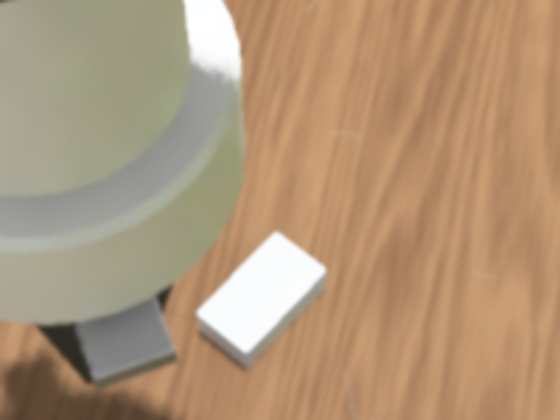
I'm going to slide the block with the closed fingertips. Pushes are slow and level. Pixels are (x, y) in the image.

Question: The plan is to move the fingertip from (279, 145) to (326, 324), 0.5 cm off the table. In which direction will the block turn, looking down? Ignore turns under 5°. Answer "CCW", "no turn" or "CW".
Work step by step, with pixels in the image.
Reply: In the image, it goes mostly down.
The center of mass is at (262, 299).
The push's line passes right of the center of mass.
Pushing down, right of the center of mass, turns it clockwise.
Answer: CW
